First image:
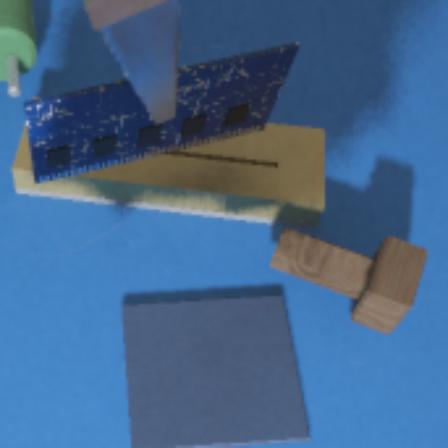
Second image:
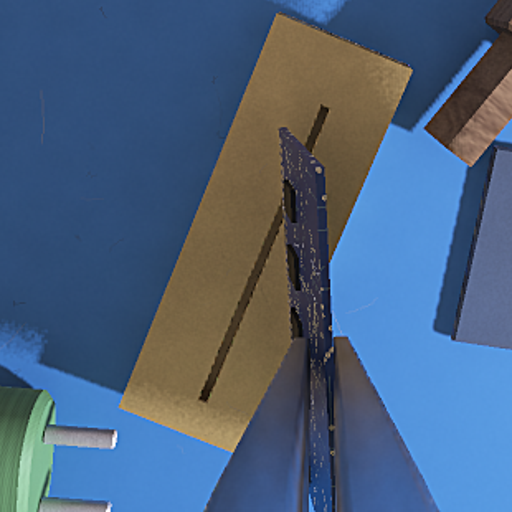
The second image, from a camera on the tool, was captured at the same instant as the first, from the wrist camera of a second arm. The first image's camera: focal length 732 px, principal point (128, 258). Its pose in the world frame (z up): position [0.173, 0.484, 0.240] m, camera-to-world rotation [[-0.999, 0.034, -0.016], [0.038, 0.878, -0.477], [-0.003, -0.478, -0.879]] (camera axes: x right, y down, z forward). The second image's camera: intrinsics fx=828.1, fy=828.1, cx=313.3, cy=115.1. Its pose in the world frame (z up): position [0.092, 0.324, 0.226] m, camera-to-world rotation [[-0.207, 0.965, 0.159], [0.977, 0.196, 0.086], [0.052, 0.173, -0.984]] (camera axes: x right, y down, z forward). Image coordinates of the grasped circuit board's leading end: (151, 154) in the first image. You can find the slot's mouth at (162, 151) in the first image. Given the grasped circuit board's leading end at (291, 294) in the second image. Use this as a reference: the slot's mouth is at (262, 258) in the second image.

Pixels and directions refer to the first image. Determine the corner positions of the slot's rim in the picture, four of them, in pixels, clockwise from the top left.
(54, 136), (273, 161), (273, 166), (52, 140)

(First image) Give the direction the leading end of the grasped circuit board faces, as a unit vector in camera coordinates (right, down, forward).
[-0.06, 0.37, 0.93]

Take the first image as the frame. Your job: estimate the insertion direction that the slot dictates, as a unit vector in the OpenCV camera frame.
[-0.01, 0.55, 0.84]

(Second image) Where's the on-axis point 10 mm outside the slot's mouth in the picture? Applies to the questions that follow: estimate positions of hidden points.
(258, 272)

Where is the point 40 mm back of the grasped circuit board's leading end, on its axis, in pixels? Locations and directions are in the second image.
(326, 374)

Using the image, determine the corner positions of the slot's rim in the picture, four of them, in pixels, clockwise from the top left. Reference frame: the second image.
(319, 111), (327, 114), (208, 397), (201, 394)

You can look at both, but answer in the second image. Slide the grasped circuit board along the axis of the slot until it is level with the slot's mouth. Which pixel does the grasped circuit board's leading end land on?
(293, 283)

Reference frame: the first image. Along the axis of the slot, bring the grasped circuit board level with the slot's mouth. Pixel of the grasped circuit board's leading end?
(150, 170)

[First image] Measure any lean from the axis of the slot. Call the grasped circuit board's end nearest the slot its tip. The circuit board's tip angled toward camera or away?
away

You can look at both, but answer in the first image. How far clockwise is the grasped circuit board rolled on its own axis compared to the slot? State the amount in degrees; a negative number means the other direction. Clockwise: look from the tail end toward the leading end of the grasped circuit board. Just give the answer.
-25

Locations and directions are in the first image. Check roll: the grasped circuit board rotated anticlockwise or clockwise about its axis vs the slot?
anticlockwise

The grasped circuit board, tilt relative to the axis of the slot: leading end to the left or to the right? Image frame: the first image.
left

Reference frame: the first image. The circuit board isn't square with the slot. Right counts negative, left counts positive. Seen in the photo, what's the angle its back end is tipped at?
-3°

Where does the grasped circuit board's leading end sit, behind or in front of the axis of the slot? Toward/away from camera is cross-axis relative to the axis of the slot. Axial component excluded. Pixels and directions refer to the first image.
in front

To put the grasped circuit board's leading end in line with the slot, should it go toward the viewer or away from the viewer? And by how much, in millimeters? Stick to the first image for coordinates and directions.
away, 8.6 mm

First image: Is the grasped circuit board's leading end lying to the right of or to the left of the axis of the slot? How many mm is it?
left, 3.5 mm

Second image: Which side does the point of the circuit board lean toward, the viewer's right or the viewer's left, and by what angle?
The viewer's left, 12°

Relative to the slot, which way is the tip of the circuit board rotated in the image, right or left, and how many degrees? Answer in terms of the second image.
Left, 12 degrees
